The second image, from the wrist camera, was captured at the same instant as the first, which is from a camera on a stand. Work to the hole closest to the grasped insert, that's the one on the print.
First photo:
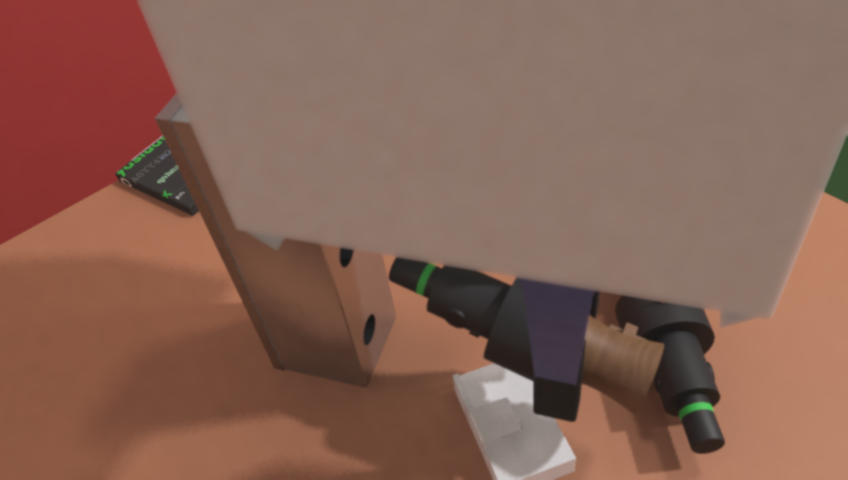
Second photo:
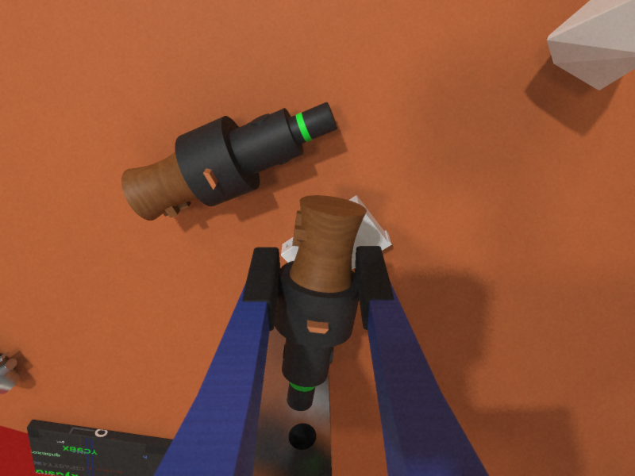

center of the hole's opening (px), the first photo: (347, 249)
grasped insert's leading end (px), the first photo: (395, 265)
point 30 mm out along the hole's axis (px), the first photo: (447, 266)
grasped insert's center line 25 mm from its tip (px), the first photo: (475, 301)
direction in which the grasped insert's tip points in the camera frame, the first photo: [-0.89, -0.39, 0.24]
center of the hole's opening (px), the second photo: (302, 436)
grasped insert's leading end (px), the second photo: (299, 401)
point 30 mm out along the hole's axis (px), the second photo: (299, 382)
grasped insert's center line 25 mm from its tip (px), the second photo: (309, 344)
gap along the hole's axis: 14.1 mm
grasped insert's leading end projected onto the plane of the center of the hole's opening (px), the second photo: (300, 425)
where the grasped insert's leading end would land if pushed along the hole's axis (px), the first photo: (350, 258)
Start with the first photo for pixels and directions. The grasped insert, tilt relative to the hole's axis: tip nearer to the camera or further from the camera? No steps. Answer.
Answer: nearer
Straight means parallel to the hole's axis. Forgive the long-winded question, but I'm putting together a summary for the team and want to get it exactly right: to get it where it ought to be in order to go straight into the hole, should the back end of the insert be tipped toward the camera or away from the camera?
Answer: Toward
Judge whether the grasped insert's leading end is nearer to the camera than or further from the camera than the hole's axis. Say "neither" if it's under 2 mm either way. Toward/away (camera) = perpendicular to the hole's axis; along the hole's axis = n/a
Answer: further
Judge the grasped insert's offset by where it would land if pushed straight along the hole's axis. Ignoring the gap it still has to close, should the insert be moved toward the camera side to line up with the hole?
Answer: Yes
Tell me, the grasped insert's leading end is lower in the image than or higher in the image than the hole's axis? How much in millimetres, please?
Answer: 2.2 mm lower
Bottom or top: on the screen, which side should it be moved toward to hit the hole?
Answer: top
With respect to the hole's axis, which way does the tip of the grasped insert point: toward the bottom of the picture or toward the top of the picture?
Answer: up
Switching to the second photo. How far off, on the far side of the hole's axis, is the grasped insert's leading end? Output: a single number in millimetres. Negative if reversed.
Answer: 4.5
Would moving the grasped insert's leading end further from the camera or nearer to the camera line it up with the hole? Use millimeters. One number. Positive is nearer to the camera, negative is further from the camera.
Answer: 4.5
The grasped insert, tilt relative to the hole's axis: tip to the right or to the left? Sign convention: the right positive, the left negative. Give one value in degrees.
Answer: -10
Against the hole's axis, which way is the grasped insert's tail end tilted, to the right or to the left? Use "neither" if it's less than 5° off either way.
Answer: right
